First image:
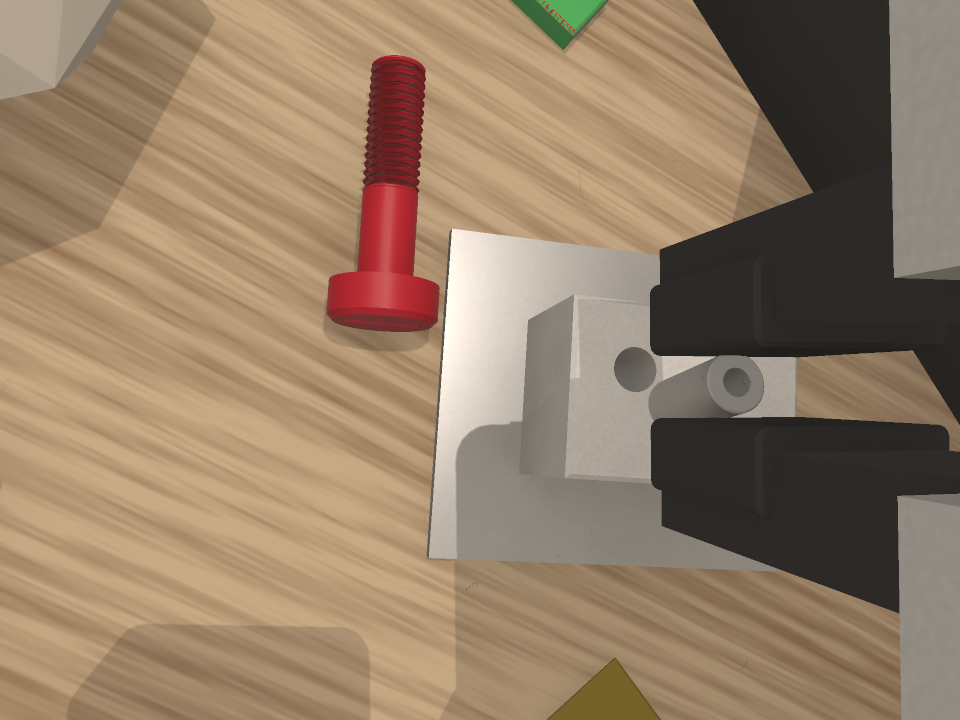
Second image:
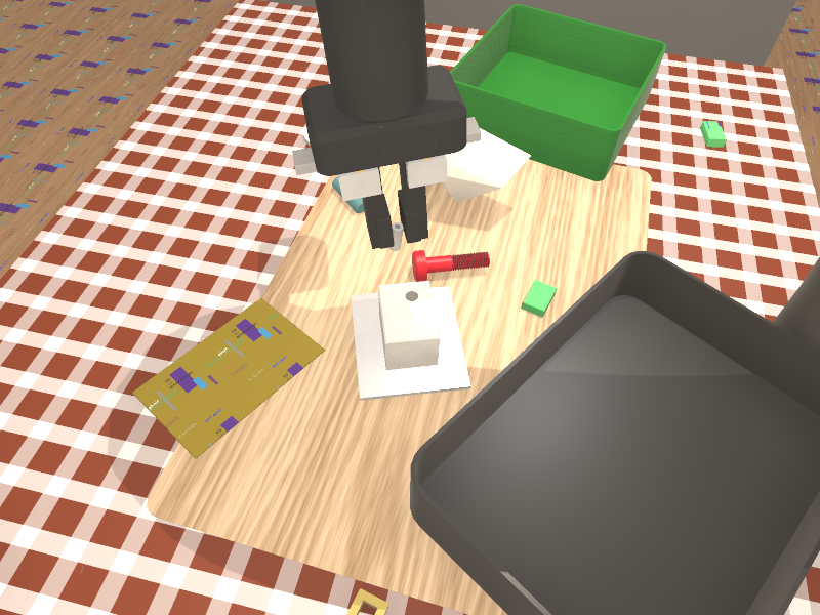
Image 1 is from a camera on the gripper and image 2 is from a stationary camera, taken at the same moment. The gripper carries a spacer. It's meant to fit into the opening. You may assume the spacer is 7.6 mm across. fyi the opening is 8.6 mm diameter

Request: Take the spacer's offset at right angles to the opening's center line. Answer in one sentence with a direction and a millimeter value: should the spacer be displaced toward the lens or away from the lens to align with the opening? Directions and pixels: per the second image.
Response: It should be displaced 9.0 mm toward the lens.
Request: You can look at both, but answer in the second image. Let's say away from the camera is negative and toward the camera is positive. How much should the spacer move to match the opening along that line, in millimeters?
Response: +9.0 mm
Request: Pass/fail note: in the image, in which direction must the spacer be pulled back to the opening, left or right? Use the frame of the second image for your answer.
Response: Right
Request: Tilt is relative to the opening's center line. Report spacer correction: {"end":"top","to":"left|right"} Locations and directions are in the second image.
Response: {"end":"top","to":"left"}
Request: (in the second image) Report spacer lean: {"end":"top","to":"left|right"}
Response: {"end":"top","to":"right"}
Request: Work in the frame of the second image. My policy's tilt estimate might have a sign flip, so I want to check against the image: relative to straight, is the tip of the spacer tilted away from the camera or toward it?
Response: The tip is tilted toward the camera.
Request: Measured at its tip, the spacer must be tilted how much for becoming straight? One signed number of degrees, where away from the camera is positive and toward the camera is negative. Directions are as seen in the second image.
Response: +2°
